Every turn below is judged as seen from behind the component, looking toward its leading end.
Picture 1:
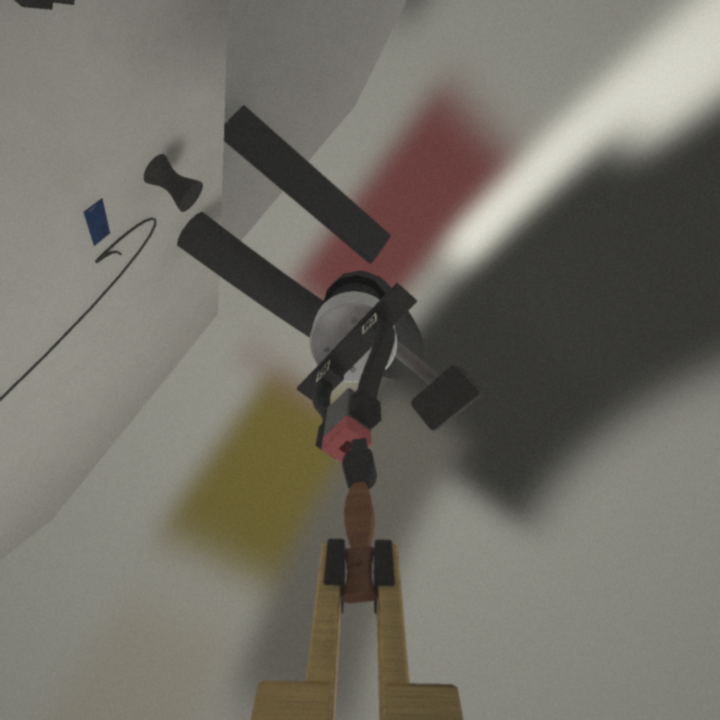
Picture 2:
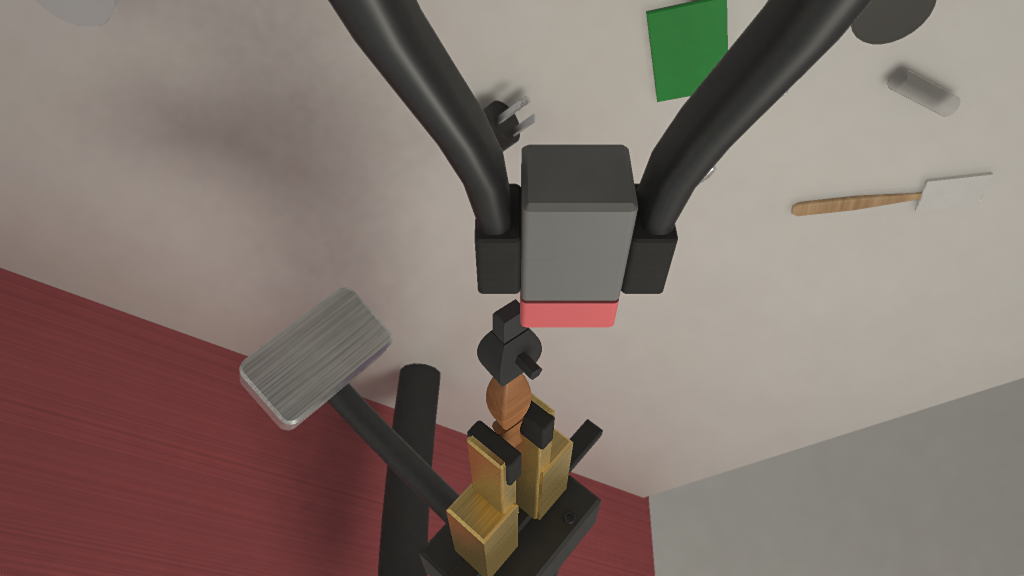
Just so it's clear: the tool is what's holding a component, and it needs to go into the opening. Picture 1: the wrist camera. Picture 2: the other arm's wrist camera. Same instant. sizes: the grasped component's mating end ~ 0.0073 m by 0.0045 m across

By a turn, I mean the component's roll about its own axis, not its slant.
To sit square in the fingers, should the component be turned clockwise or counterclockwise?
Clockwise
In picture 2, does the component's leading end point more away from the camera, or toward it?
Toward
